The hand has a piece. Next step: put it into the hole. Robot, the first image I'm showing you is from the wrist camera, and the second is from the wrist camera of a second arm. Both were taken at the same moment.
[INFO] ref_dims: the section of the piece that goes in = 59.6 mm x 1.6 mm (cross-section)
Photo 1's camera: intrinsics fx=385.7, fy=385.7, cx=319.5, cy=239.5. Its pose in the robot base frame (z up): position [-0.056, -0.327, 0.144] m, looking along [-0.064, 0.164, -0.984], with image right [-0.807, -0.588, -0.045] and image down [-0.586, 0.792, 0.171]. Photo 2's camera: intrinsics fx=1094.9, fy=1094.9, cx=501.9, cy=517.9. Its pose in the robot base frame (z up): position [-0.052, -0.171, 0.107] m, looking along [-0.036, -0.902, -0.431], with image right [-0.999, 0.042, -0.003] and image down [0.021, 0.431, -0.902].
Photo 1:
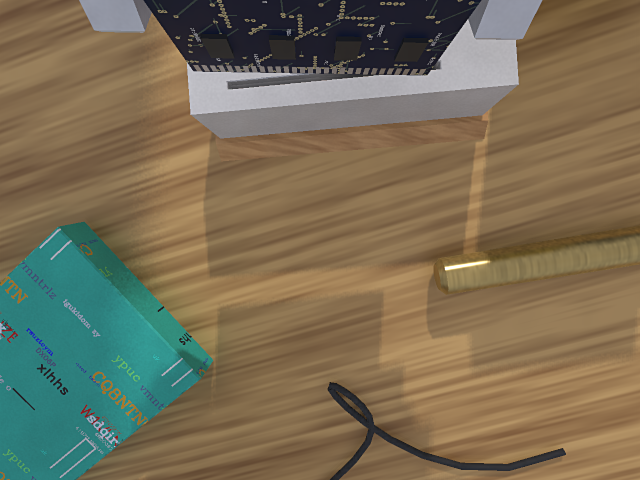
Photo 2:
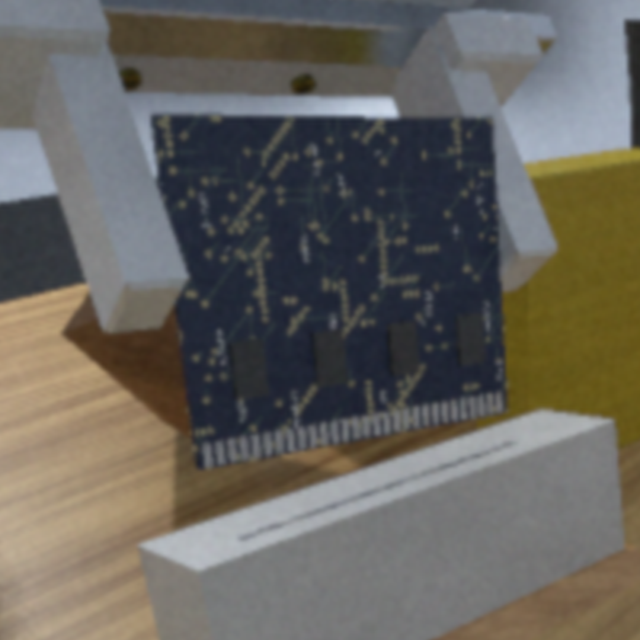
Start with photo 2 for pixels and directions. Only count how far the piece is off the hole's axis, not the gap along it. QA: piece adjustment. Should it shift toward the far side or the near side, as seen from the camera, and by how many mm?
Far side, 5.1 mm

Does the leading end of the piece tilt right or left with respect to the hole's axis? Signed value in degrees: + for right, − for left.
-4

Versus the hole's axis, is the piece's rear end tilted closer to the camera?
No

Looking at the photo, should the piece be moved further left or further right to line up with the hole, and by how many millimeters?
Further right, 3.0 mm

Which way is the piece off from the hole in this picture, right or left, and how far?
Left, 3.0 mm

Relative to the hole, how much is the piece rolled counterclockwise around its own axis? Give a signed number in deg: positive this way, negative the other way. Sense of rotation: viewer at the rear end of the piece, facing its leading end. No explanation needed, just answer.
-5
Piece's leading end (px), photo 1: [311, 70]
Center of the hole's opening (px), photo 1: [332, 75]
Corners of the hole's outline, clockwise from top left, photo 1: [228, 81], [438, 61], [439, 69], [229, 89]
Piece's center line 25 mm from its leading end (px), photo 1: [311, 14]
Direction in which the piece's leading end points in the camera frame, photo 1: [-0.03, -0.01, 1.00]
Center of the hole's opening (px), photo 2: [390, 485]
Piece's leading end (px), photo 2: [365, 438]
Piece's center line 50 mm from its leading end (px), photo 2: [338, 123]
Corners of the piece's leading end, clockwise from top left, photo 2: [201, 468], [498, 412], [504, 413], [205, 469]
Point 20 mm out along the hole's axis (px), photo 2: [373, 373]
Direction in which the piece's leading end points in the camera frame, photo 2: [0.05, 0.96, 0.27]
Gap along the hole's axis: 10.3 mm
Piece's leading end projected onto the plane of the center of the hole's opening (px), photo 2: [375, 496]
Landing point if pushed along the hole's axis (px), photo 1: [314, 86]

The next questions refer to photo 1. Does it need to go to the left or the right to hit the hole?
right
